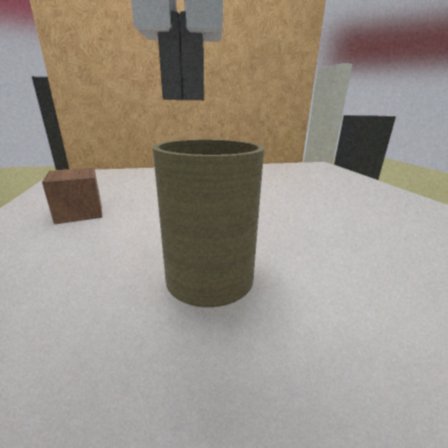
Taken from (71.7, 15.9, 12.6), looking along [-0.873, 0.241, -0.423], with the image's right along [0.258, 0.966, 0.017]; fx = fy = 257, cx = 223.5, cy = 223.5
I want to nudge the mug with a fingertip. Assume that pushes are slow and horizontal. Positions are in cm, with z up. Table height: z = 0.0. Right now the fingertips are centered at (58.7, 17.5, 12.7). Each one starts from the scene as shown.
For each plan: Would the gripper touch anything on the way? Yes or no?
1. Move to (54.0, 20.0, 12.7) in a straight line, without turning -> No
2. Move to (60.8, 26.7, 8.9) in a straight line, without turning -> No
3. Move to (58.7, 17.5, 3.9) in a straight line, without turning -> Yes
